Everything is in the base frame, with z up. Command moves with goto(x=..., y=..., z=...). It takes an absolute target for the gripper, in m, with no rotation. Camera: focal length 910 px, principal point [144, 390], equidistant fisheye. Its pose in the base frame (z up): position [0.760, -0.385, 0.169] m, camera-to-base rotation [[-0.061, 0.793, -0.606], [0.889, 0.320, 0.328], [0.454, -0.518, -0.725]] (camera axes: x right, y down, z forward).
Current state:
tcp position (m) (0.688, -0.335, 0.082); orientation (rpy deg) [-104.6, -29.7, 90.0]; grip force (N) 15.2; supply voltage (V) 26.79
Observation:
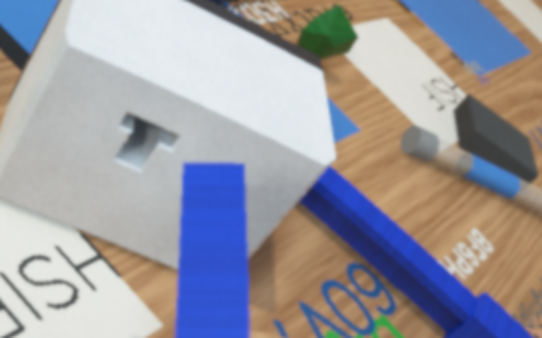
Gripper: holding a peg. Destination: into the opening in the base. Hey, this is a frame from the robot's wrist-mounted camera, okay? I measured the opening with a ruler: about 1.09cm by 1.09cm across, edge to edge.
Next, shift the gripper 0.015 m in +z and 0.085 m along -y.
goto(x=0.688, y=-0.420, z=0.097)
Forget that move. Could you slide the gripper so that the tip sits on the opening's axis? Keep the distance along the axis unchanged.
goto(x=0.688, y=-0.344, z=0.069)
